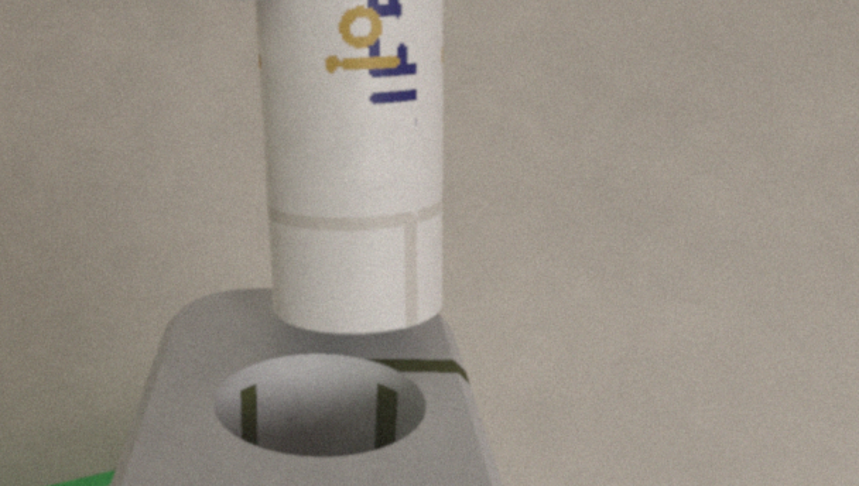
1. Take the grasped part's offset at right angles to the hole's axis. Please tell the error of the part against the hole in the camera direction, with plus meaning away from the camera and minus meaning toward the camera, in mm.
+11.0 mm
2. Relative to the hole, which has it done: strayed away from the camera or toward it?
away
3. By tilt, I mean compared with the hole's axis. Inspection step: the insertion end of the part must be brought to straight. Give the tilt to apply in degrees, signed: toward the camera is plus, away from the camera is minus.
-5°
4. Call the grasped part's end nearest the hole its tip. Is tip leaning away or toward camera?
toward
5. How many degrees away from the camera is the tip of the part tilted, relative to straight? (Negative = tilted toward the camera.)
-5°
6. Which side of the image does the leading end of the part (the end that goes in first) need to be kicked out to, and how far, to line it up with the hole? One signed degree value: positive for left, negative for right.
3°
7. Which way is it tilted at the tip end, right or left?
right
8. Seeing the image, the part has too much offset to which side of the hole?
The right
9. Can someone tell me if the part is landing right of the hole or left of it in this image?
It's landing right of it.
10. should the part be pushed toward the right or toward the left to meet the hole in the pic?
toward the left
